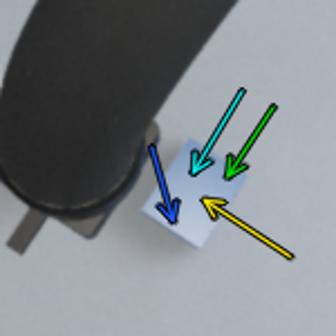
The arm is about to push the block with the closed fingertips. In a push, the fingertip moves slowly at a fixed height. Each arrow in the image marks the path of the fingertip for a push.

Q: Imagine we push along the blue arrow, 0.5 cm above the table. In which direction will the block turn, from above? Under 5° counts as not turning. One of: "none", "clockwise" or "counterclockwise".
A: counterclockwise
